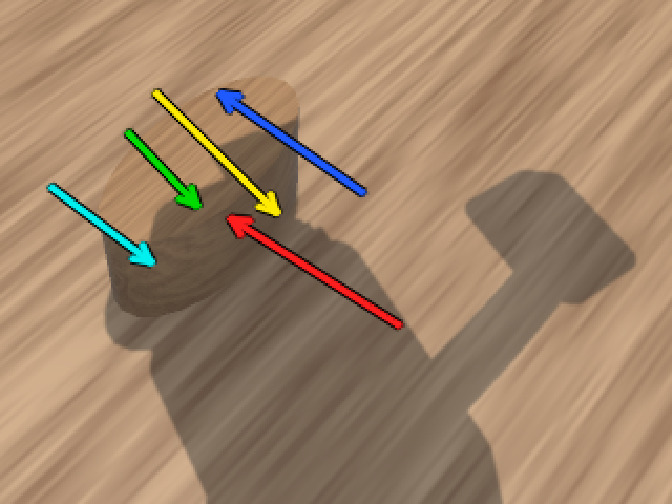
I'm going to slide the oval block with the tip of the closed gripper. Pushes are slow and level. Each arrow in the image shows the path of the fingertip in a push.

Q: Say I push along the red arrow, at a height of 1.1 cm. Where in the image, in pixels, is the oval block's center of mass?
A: [206, 192]

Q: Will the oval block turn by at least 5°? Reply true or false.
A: false
